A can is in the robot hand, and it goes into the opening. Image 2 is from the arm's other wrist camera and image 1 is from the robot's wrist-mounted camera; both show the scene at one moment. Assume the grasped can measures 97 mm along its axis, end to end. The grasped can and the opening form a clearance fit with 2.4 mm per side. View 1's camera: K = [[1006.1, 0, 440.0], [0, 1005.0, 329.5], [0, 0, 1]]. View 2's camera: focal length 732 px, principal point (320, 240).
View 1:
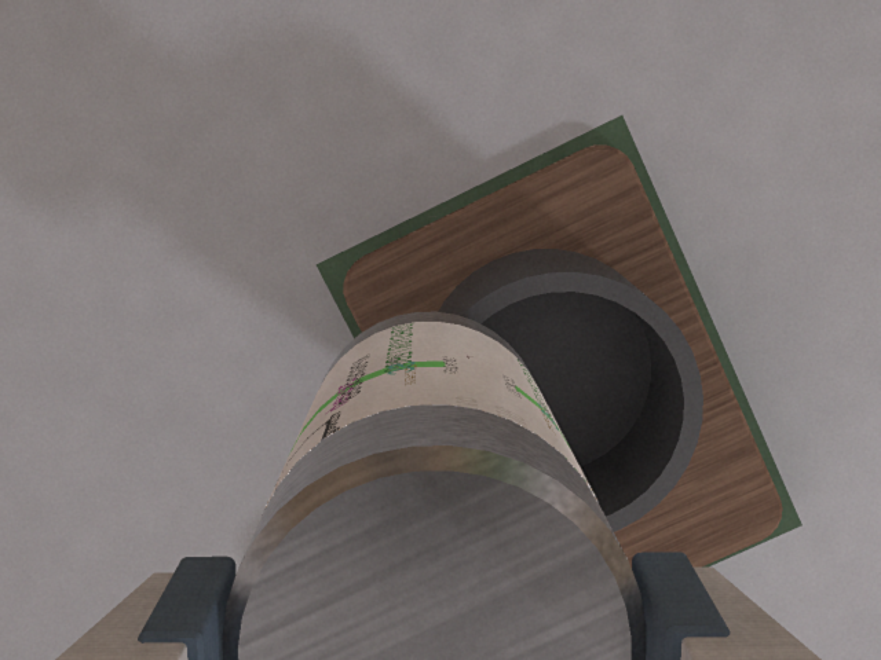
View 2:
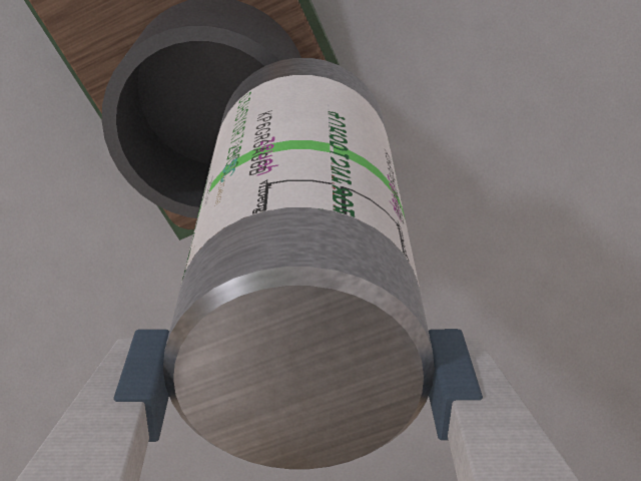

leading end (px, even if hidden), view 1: (428, 421)
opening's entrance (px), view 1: (562, 411)
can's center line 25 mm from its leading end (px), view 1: (429, 457)
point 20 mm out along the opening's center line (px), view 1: (576, 443)
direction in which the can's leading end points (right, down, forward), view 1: [-0.02, -0.16, 0.99]
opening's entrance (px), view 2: (205, 129)
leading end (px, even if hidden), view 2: (303, 134)
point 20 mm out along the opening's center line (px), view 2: (197, 158)
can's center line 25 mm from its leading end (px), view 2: (302, 177)
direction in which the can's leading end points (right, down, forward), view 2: [-0.01, -0.54, 0.84]
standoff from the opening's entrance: 4.2 mm
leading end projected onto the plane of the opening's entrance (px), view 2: (303, 128)
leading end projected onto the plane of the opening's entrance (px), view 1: (428, 414)

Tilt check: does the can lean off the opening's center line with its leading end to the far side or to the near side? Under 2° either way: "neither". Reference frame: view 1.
far side

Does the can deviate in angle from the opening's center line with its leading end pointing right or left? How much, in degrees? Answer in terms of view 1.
1° left

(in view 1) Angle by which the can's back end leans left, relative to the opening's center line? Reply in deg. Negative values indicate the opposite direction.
-1
